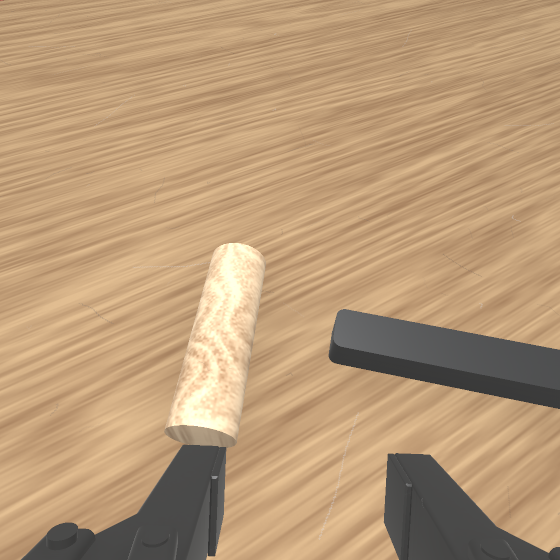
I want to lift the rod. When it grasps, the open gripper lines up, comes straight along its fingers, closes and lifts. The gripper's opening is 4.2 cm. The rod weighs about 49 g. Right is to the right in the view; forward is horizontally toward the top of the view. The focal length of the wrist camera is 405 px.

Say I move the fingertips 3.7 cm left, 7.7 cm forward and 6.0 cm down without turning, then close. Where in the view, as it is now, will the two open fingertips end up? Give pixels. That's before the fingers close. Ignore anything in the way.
(171, 334) and (257, 338)

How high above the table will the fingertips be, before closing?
2.4 cm

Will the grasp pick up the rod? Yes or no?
Yes

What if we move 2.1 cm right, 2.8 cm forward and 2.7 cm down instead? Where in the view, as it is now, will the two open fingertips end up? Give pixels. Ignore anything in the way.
(295, 412) and (412, 417)

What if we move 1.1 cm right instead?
(267, 481) and (426, 487)
